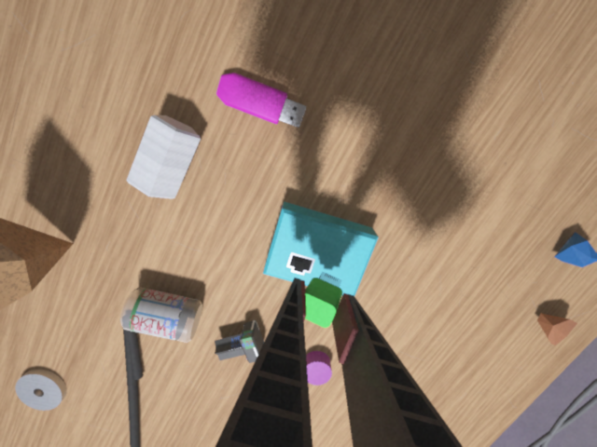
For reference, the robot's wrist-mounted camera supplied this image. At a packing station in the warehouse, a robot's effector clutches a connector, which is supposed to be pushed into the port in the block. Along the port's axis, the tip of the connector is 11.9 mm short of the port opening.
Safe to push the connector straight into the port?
Not yet. Tilt the connector's tail end 16 deg right and 5 deg away from the camera, pivoting on its tip. Move the connector 16 mm left and 7 mm toward the camera. Then push it straight in.

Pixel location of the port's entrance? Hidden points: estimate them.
(300, 263)

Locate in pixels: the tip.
(330, 280)

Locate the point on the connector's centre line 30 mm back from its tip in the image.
(317, 305)

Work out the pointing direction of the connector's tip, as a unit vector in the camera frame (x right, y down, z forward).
[0.28, -0.23, 0.93]

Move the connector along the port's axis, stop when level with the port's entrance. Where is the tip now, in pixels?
(328, 271)

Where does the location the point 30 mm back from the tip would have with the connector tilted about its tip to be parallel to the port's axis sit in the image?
(335, 310)
